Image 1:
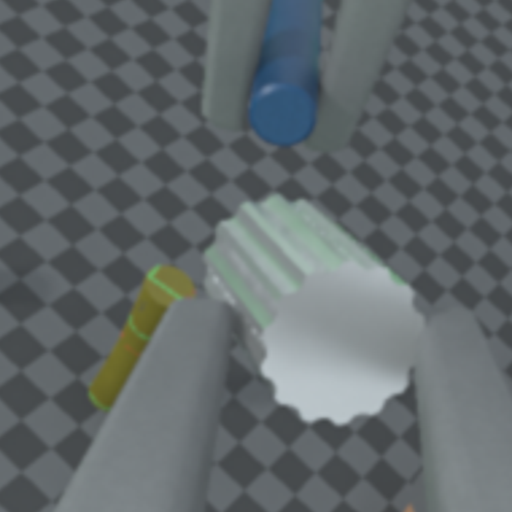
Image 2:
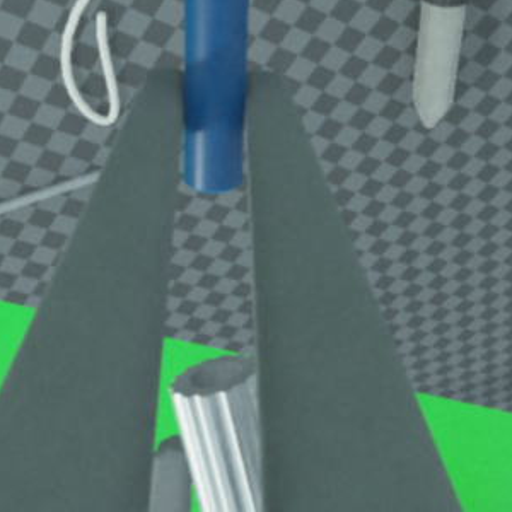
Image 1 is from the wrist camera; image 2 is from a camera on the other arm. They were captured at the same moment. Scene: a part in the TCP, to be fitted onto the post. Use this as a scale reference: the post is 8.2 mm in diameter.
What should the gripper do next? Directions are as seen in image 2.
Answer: Tilt the part's back end 15.4 deg left and 15.7 deg to the far side, pivoting on its leading end. Shift the part 0.9 mm left and 1.5 mm to the near side. Then slide it straight on.

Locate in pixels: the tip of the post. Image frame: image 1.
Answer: (282,117)

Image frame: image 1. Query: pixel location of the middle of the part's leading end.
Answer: (274,266)

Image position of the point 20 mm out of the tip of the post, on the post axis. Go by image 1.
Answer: (274,192)

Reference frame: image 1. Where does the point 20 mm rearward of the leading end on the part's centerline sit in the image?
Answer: (338,338)

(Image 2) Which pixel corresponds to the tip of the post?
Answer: (212,182)

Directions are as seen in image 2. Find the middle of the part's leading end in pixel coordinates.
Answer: (214,374)

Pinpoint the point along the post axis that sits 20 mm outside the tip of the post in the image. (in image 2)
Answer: (210,308)

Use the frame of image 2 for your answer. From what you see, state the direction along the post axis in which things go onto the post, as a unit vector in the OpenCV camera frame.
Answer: [0.02, -0.95, -0.32]

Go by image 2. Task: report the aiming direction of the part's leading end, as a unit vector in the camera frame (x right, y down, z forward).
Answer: [-0.24, -0.97, -0.05]

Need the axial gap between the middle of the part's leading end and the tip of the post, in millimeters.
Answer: 32.7 mm

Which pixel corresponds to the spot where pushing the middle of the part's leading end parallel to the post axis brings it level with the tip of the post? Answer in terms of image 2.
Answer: (219,178)

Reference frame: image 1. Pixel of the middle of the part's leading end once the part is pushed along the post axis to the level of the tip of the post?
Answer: (287,130)

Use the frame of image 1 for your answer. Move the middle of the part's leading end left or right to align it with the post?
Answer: left
